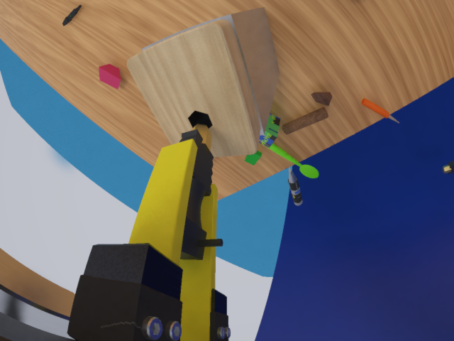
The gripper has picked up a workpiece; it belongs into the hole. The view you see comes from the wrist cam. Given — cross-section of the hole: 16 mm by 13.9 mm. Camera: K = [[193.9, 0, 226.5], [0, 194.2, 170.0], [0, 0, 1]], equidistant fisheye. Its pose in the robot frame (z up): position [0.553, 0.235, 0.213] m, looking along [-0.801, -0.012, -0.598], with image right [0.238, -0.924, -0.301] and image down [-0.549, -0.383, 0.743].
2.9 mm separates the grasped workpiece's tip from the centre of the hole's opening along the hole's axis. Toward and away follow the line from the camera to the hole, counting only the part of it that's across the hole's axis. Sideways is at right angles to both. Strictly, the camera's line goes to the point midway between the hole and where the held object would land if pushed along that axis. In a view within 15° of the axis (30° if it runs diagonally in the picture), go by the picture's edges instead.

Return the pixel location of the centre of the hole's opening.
(200, 121)

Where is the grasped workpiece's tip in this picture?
(200, 130)

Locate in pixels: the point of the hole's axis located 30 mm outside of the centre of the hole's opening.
(181, 156)

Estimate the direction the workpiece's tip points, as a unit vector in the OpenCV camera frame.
[0.01, -0.82, 0.58]

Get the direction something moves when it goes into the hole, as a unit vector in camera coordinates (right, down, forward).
[0.21, -0.74, 0.63]

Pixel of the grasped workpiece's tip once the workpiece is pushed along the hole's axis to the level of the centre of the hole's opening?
(202, 127)

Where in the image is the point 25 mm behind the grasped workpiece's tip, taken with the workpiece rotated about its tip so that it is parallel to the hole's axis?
(186, 159)

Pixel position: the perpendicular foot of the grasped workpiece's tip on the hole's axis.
(198, 124)

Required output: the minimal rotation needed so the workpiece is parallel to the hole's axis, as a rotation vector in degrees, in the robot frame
[-12, 2, 1]

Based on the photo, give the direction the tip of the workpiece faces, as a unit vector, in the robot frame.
[-0.01, 0.29, -0.96]

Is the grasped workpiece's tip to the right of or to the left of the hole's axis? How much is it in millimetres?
3 mm right

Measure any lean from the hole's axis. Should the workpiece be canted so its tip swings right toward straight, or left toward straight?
Right

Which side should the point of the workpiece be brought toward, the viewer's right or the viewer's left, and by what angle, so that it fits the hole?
The viewer's right, 13°

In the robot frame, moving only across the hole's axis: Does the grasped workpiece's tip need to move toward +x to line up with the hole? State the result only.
yes

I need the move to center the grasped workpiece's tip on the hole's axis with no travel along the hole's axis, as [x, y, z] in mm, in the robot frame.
[3.7, 2.2, 0.0]

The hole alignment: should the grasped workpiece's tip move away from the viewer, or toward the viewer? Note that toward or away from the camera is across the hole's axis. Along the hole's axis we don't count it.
toward

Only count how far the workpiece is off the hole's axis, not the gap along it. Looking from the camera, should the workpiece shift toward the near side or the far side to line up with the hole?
Near side

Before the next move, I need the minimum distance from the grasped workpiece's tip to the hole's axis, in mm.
4
